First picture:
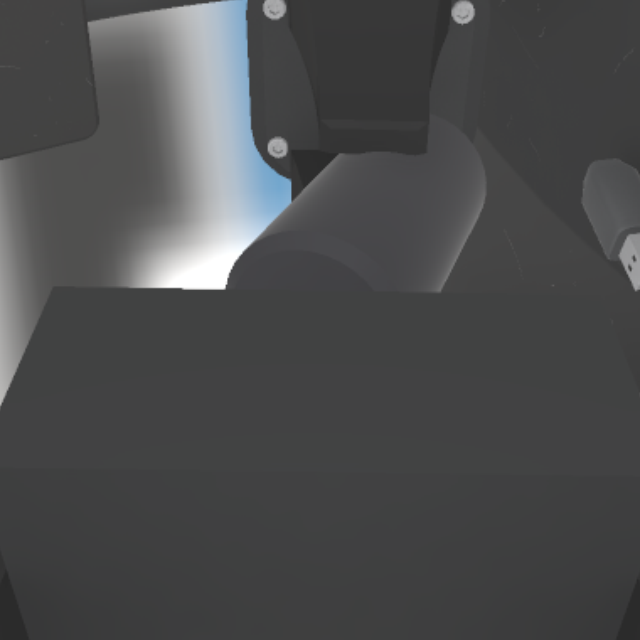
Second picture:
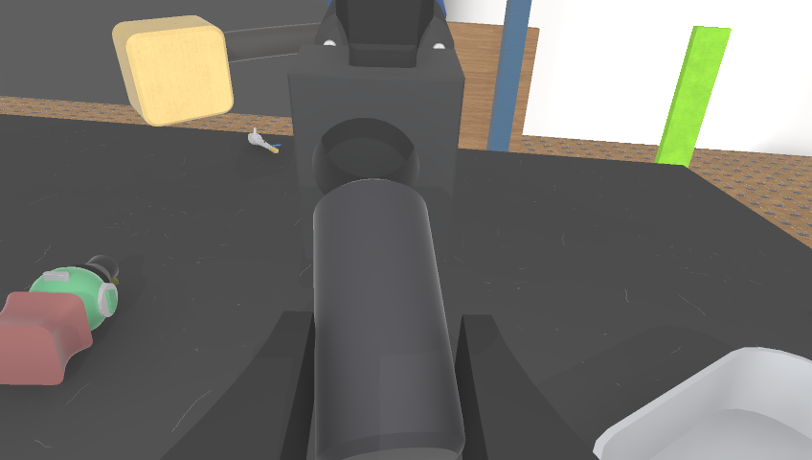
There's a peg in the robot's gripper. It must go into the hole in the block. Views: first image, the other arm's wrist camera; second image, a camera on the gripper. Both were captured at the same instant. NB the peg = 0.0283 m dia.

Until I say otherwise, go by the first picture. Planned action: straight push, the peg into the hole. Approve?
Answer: Not yet. Tilt the peg's rear end 19° left and 5° closer to the camera, pivoting on its tip. Shift the peg 1.2 mm left and 1.8 mm closer to the camera. Then push it straight in.
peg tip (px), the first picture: (309, 327)
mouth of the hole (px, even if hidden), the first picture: (296, 418)
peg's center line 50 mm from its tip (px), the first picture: (403, 196)
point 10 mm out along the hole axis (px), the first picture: (299, 365)
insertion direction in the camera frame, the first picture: [0.00, 0.60, -0.80]
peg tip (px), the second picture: (370, 211)
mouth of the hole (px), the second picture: (365, 168)
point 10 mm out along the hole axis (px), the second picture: (364, 186)
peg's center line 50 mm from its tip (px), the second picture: (388, 412)
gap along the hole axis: 20.5 mm
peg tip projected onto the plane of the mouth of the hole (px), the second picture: (372, 172)
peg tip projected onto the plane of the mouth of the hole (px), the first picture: (305, 429)
